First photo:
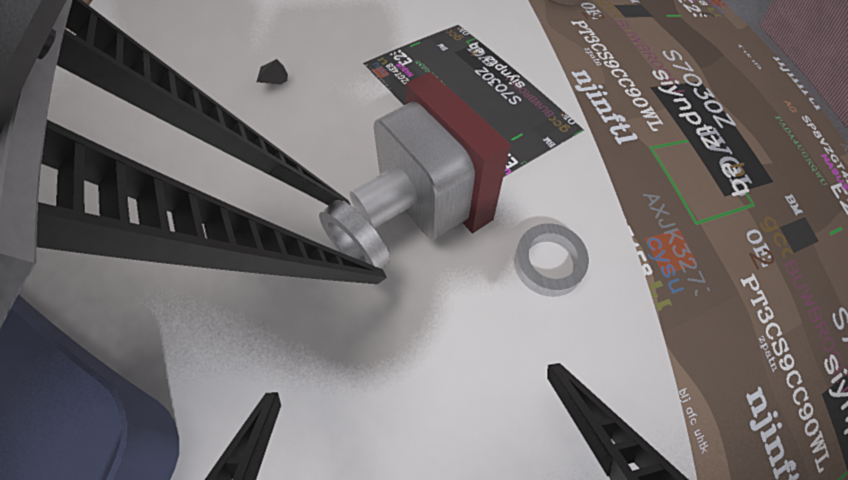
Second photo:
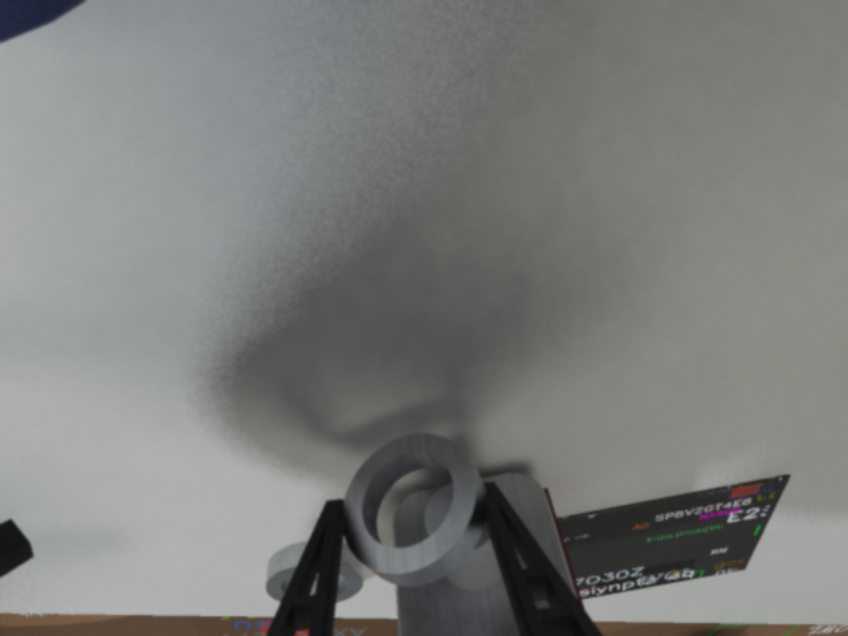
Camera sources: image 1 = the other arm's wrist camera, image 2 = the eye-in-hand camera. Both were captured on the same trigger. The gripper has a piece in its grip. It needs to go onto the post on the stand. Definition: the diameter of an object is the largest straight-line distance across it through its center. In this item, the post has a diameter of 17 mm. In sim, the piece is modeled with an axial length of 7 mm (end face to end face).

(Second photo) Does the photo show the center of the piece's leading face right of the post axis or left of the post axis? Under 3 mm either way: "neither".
Left

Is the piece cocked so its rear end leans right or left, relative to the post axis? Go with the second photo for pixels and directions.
Left

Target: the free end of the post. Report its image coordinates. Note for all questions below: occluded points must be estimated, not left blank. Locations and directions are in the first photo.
(361, 210)

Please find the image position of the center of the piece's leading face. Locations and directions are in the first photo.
(361, 232)

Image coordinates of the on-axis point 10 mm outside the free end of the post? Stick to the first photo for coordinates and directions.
(338, 223)

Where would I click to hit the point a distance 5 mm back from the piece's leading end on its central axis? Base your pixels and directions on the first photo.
(351, 241)

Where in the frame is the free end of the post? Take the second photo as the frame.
(461, 514)

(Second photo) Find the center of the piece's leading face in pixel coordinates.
(420, 512)

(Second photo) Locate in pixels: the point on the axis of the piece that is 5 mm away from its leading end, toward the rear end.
(411, 502)

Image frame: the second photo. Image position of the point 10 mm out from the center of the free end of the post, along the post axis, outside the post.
(454, 491)

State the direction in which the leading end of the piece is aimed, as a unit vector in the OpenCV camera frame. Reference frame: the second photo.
[0.38, 0.66, 0.65]

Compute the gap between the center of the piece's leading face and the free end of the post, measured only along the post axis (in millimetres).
5 mm

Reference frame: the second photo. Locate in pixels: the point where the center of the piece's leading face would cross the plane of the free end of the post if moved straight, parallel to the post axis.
(424, 523)

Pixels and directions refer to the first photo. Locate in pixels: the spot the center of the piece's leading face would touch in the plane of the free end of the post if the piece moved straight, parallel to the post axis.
(372, 225)

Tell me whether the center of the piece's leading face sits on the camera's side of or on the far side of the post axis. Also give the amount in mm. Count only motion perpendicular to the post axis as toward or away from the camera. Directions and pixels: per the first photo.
Camera's side, 5 mm

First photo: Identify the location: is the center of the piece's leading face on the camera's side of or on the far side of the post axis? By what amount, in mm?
Camera's side, 5 mm
